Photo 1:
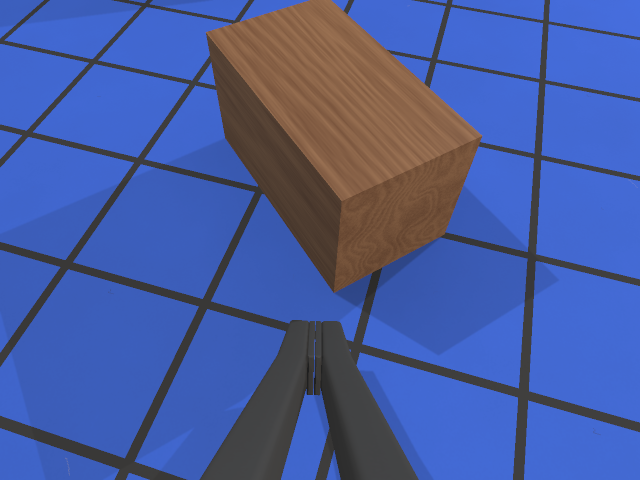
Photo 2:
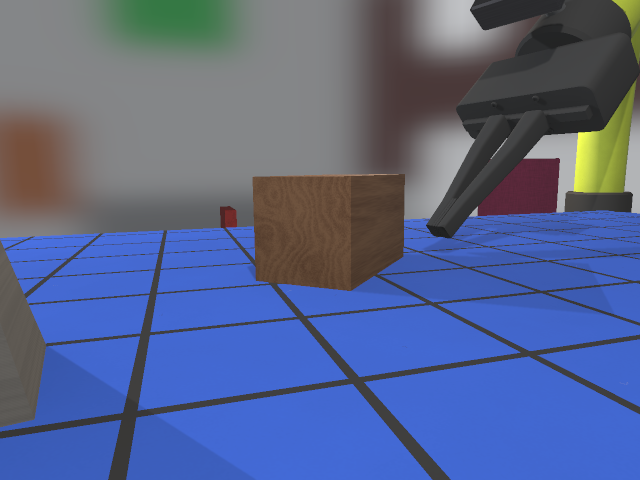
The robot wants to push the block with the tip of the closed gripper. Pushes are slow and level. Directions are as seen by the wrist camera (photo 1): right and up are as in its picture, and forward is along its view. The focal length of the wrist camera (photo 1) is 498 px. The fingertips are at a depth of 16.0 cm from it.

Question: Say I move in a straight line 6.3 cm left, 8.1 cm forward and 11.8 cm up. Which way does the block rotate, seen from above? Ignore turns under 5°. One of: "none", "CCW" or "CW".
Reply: none
